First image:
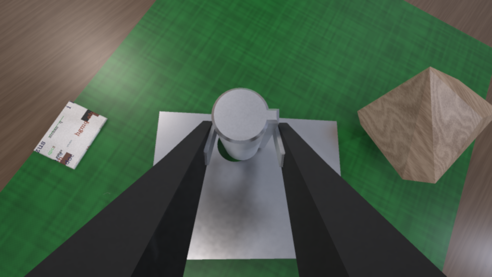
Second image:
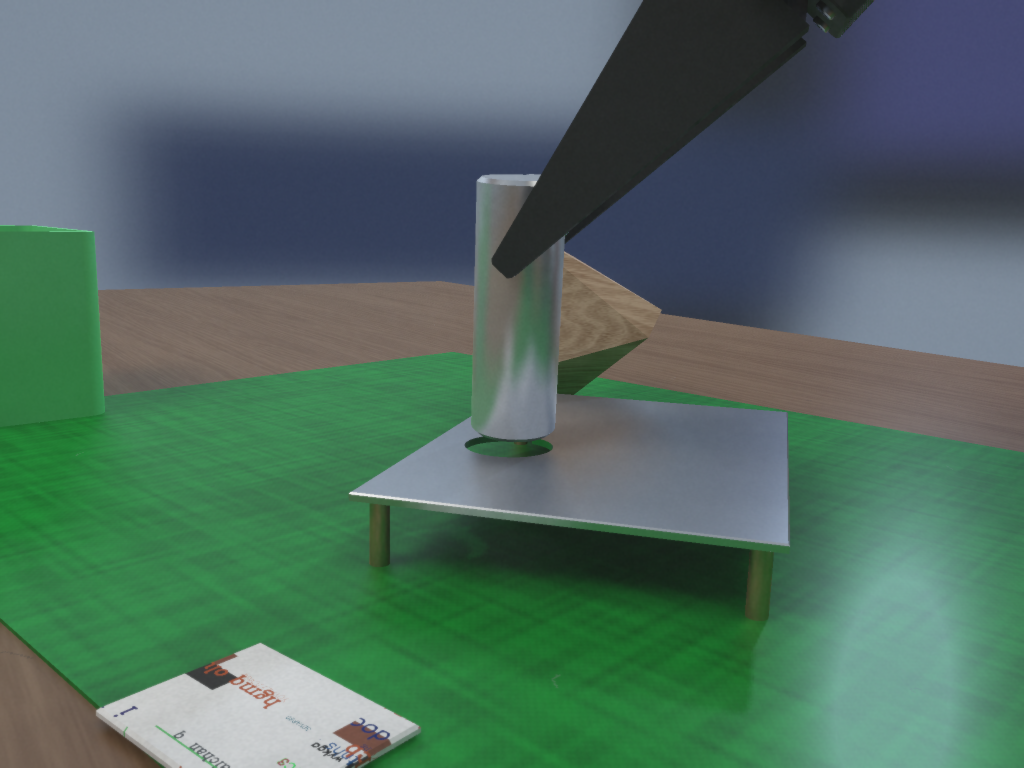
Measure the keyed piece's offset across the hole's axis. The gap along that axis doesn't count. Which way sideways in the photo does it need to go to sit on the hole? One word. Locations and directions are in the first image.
left
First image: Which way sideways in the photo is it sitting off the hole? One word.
right
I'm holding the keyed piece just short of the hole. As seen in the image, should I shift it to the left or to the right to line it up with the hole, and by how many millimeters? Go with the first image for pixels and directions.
To the left, 4.9 mm
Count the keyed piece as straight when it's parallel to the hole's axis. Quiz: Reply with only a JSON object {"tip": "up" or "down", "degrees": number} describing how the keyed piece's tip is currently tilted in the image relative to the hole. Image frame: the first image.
{"tip": "up", "degrees": 2}
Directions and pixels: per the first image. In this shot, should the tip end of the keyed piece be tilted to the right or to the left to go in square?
It should be tilted to the left.
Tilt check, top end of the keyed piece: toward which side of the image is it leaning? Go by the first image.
Left
